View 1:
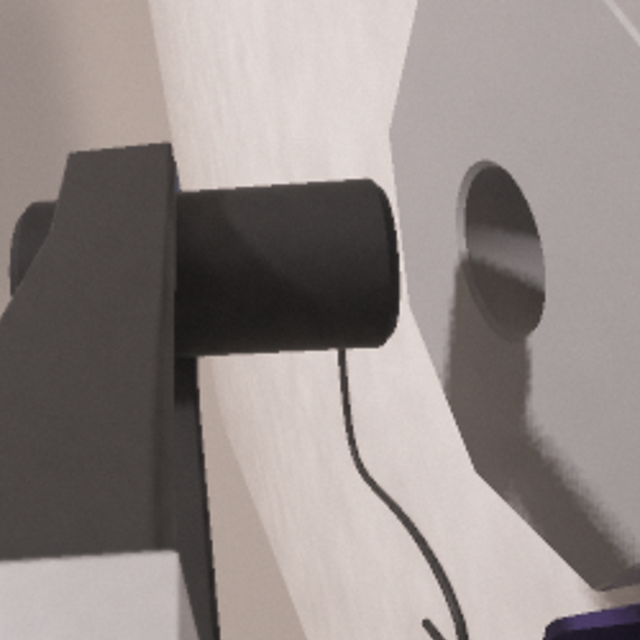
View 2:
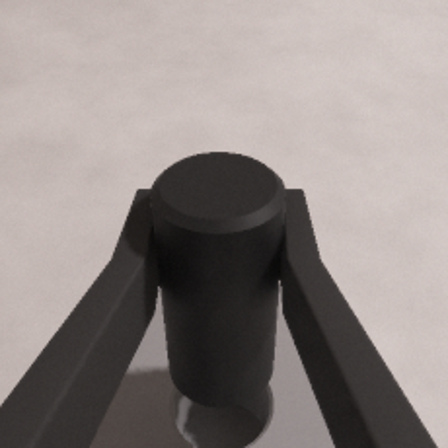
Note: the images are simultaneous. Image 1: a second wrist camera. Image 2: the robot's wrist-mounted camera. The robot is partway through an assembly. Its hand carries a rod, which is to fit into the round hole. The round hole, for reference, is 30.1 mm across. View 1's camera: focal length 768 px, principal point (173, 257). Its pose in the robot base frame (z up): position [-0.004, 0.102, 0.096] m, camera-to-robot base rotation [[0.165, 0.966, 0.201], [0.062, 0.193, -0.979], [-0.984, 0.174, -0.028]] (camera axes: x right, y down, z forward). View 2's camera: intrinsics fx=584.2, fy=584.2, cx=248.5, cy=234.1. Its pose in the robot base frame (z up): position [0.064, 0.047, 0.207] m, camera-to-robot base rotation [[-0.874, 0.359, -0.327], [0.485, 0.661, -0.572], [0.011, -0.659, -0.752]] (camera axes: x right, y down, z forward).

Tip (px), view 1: (384, 261)
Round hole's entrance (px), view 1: (495, 252)
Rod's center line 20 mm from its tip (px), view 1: (270, 268)
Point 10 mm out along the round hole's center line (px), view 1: (440, 262)
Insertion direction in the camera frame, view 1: [0.98, -0.17, 0.03]
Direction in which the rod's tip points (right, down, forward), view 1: [0.99, -0.06, -0.09]
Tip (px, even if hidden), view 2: (221, 366)
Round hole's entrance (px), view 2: (221, 403)
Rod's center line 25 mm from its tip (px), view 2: (220, 306)
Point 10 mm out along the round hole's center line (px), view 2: (220, 388)
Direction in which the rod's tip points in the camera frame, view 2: [-0.02, 0.77, 0.64]
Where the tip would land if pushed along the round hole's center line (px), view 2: (223, 397)
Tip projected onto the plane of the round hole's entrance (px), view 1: (490, 242)
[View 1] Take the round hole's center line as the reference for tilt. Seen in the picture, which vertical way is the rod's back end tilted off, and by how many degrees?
Up, 6.7°
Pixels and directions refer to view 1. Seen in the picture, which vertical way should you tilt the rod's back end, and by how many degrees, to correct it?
Down, 6.7°
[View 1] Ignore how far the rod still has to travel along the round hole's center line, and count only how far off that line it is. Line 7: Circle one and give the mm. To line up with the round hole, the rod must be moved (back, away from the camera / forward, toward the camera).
Forward, toward the camera, 1.2 mm
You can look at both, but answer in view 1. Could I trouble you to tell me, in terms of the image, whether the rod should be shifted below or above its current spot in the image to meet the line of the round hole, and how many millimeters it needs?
Below, 1.7 mm
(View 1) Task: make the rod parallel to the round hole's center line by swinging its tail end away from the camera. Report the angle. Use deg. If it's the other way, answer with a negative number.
-6.4
